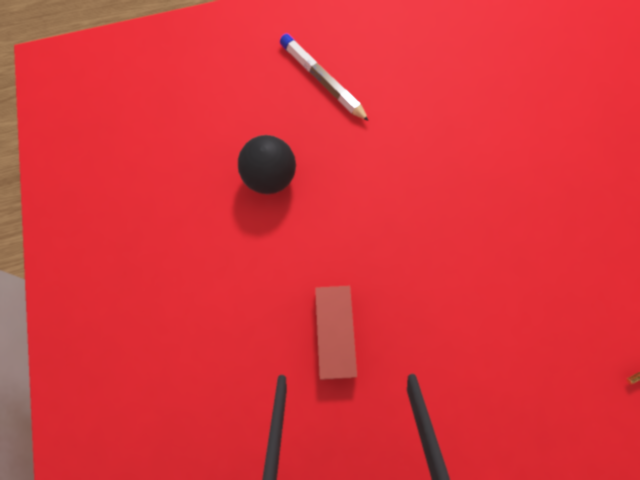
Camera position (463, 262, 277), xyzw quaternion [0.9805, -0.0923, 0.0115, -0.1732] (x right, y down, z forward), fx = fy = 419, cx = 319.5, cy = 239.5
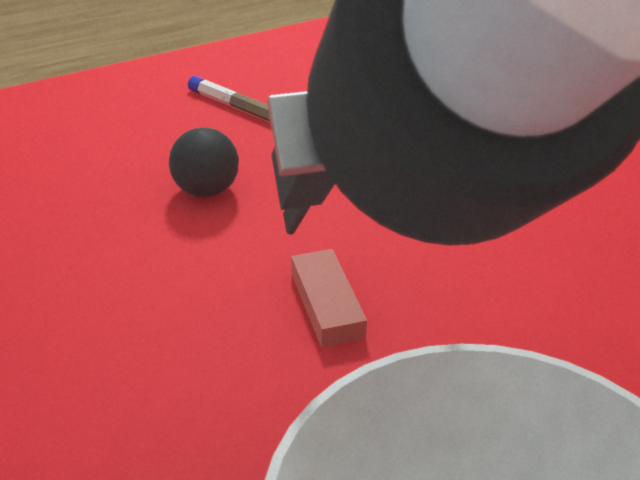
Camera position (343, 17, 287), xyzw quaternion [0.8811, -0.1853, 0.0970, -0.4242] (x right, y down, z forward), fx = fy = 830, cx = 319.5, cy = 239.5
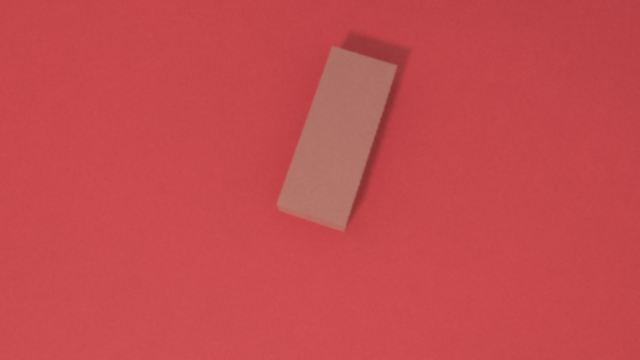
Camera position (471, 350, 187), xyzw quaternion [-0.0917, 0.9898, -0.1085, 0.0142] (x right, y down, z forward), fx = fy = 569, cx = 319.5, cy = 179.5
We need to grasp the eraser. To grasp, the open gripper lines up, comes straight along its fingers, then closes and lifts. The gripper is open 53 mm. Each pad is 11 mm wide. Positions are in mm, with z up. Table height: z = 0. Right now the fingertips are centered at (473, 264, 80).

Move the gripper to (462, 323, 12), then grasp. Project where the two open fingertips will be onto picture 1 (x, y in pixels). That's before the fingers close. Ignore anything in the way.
(263, 292) and (345, 292)

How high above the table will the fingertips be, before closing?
12 mm

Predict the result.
A finger hits the eraser on the way in.

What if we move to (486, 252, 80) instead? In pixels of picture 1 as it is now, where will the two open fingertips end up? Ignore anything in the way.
(318, 404) and (440, 403)

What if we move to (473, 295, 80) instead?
(276, 314) and (389, 313)
